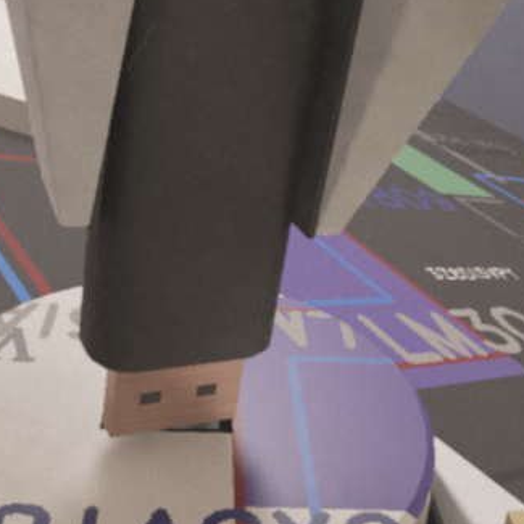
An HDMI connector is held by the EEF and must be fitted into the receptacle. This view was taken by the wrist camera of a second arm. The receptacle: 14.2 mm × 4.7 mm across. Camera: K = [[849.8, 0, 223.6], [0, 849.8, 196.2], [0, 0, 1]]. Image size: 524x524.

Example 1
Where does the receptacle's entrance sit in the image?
x=167, y=417
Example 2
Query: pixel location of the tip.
x=166, y=416
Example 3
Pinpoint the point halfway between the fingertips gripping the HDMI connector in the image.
x=188, y=211
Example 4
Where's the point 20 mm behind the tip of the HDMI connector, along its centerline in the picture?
x=188, y=244
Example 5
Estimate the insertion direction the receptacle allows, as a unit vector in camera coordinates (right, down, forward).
[-0.05, 0.92, 0.39]
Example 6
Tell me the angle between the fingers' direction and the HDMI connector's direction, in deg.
2.8
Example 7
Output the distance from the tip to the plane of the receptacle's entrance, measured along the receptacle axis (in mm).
1.5
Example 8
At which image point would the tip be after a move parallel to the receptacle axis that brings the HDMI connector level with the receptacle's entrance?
x=166, y=427
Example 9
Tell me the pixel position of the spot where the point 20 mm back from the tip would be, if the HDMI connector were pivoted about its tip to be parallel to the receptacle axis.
x=171, y=247
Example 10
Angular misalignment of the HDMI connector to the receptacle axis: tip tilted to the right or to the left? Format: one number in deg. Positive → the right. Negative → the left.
-4.9
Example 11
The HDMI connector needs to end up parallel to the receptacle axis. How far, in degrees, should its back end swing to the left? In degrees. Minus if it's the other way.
4.9
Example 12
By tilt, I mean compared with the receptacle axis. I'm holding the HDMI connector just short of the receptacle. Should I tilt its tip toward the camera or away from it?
Away from the camera.
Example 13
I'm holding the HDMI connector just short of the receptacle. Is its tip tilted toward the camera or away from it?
Toward the camera.
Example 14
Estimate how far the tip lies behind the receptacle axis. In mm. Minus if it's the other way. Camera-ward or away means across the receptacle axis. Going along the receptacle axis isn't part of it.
-1.7
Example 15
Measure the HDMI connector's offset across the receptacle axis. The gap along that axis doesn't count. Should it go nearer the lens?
No
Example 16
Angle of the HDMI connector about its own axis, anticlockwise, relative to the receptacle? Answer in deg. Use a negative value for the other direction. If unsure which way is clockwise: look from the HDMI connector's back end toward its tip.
23.3
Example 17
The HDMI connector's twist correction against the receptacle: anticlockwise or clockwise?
The twist correction is clockwise.
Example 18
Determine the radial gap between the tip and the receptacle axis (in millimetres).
1.7
